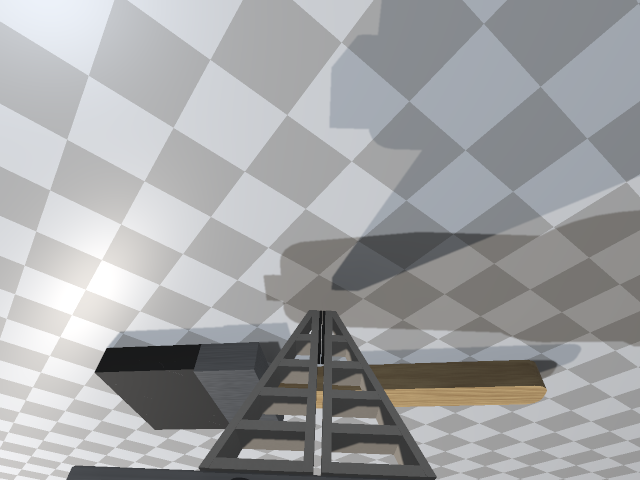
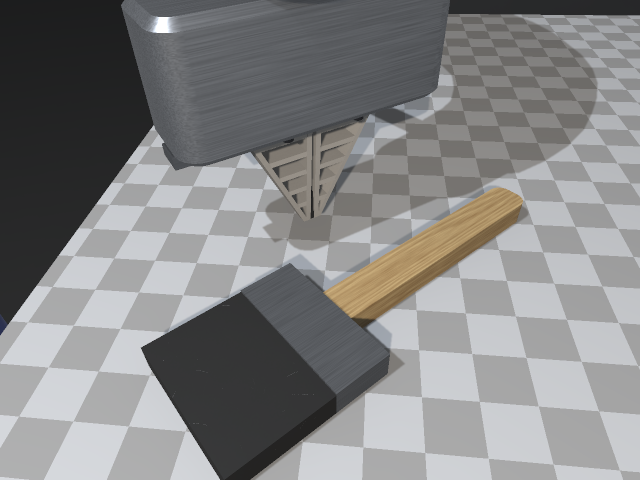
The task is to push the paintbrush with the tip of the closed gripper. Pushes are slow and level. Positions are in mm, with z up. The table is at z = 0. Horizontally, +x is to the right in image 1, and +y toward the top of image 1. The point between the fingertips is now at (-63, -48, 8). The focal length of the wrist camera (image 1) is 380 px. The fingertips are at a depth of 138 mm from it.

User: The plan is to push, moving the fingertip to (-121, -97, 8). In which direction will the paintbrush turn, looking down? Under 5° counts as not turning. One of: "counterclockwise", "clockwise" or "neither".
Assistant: counterclockwise
